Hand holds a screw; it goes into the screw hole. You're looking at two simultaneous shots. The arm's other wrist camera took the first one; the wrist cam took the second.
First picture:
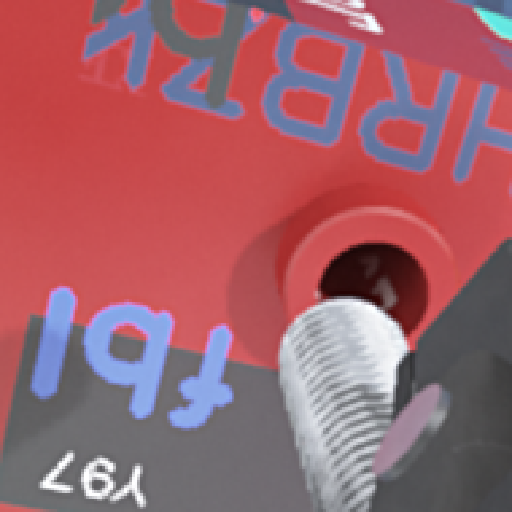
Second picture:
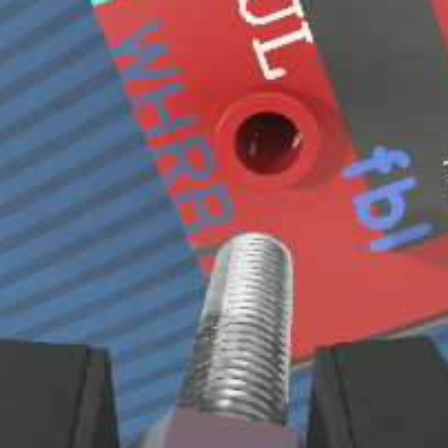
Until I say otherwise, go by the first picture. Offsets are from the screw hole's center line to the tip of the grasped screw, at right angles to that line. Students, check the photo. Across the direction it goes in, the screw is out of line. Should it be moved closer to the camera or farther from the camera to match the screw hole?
Farther

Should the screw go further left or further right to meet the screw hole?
right

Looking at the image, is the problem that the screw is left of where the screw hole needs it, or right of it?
It's left of it.
